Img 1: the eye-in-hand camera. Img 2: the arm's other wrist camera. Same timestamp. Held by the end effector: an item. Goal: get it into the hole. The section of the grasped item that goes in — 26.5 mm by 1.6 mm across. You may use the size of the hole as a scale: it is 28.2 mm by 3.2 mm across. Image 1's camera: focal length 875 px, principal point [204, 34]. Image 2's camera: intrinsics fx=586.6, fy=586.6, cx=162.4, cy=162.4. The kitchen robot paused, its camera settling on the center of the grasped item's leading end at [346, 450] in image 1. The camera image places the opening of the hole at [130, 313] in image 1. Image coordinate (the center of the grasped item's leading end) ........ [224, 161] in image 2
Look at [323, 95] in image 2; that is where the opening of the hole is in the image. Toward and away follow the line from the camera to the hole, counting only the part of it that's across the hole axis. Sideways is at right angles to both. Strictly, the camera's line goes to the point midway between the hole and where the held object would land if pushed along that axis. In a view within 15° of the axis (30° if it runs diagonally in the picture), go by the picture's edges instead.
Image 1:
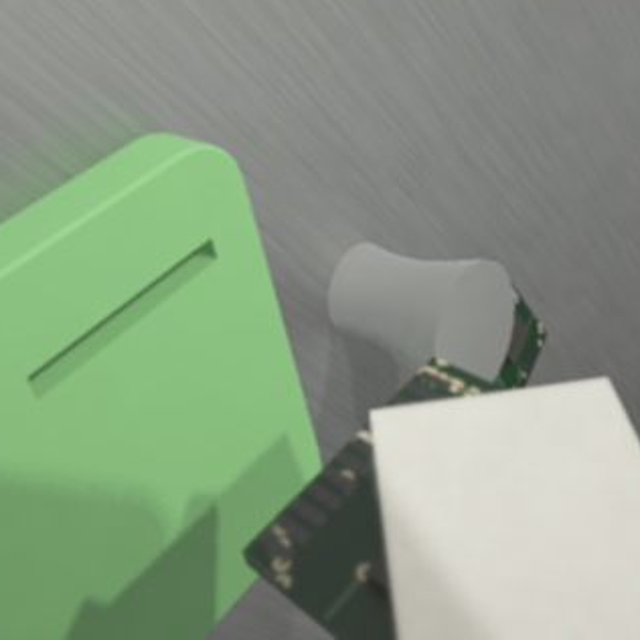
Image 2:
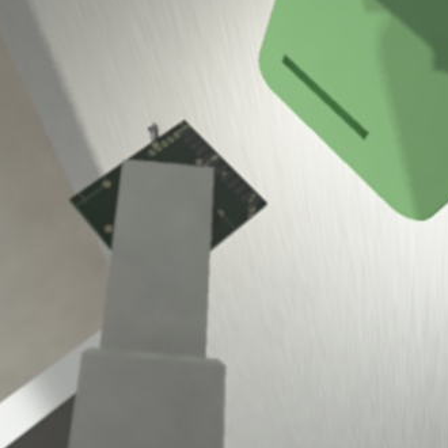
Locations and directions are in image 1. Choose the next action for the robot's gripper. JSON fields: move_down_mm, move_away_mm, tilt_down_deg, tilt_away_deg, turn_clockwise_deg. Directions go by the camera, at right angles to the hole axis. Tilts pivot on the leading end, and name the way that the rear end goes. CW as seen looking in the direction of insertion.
{"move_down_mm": -1.8, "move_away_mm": -1.8, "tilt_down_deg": -2, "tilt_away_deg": 2, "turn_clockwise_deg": 0}
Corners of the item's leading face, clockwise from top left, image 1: [431, 355], [434, 368], [244, 563], [240, 549]
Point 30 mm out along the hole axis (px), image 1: [326, 415]
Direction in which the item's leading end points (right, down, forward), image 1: [-0.63, -0.08, 0.77]
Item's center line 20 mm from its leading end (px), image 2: [153, 214]
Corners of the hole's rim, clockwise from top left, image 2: [284, 53], [369, 132], [364, 140], [281, 62]
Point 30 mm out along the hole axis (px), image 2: [228, 160]
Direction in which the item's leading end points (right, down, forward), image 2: [0.76, -0.55, 0.34]
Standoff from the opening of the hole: 32 mm
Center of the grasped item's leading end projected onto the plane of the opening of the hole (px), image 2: [328, 91]
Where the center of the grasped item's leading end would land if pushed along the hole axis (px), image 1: [133, 332]
